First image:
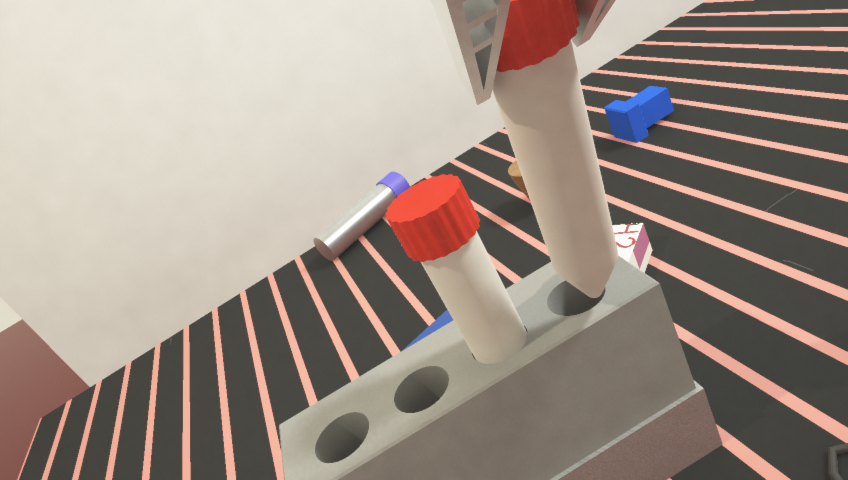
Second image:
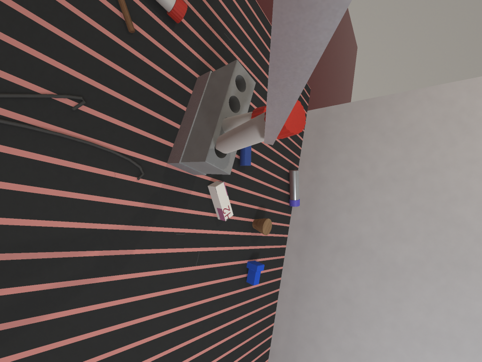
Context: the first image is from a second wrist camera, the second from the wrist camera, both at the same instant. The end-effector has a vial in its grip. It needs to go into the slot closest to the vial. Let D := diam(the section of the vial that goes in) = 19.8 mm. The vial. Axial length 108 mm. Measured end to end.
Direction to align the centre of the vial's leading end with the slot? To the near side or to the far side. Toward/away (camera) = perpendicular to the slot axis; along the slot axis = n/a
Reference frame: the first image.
far side
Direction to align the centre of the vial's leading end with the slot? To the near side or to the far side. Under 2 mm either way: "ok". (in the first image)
far side
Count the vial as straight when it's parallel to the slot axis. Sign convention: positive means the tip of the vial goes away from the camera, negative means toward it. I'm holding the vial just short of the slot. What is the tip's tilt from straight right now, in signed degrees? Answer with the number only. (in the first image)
15
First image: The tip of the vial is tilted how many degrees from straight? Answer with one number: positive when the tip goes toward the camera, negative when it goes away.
-15°
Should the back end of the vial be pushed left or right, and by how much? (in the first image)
Left, 4°
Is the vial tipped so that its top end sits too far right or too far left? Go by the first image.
right
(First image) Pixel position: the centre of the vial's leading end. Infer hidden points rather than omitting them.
(594, 291)
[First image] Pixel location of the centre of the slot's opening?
(575, 295)
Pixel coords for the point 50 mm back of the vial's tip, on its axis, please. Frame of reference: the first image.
(562, 180)
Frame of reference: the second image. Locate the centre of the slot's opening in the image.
(221, 149)
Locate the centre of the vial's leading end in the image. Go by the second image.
(217, 147)
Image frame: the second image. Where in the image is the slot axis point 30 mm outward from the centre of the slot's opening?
(240, 147)
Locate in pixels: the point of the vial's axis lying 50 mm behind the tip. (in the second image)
(242, 136)
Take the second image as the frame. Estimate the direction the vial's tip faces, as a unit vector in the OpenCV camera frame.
[-0.56, 0.05, 0.83]
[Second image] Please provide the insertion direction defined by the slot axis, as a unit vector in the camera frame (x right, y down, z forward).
[-0.75, -0.05, 0.66]
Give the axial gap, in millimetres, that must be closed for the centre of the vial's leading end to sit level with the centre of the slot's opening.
5.6 mm
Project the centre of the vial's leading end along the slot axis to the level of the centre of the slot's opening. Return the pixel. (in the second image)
(214, 147)
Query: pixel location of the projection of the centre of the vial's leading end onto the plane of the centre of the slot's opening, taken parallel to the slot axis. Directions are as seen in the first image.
(599, 304)
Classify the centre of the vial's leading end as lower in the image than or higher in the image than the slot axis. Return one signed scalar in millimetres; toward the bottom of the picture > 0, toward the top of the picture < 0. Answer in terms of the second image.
-2.7
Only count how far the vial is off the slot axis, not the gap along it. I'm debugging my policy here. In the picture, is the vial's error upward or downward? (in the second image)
Upward
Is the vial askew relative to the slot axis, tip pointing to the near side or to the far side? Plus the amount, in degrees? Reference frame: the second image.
far side, 13°
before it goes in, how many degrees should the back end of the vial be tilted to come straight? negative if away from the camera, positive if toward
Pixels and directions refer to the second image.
-13°
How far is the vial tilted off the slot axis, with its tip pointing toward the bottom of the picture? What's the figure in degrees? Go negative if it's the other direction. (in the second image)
8
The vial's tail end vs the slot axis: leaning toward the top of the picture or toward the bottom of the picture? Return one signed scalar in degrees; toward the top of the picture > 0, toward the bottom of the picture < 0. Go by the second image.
8
